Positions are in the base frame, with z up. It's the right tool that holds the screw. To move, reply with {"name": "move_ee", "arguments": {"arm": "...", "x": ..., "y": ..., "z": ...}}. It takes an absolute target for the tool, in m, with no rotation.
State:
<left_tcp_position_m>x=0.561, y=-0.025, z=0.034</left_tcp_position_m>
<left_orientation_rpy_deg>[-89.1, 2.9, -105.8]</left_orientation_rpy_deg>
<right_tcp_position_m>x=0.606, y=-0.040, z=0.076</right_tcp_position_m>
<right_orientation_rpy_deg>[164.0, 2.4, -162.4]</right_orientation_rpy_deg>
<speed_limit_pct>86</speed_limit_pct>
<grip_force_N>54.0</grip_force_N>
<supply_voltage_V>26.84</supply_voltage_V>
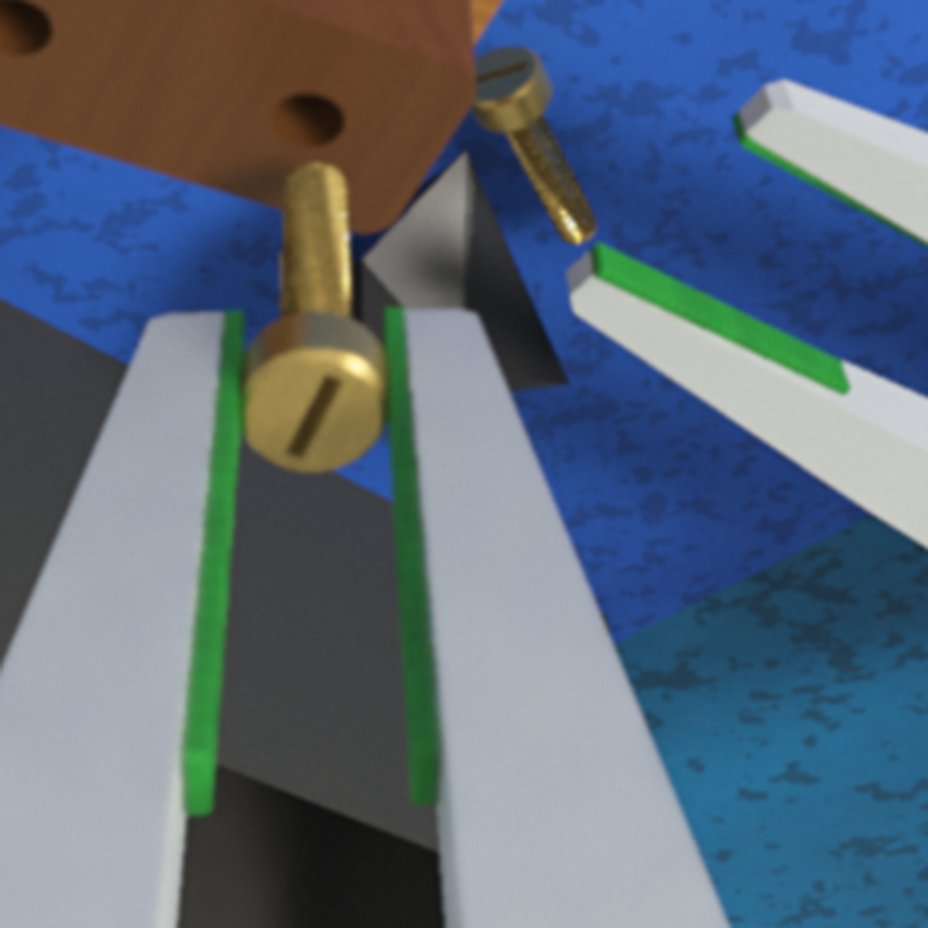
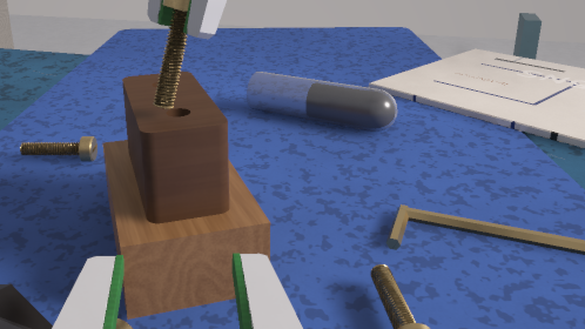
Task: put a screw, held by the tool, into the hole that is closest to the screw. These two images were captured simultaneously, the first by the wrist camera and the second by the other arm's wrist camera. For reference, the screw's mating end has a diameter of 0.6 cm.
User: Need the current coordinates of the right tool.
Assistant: x=0.606, y=-0.040, z=0.076
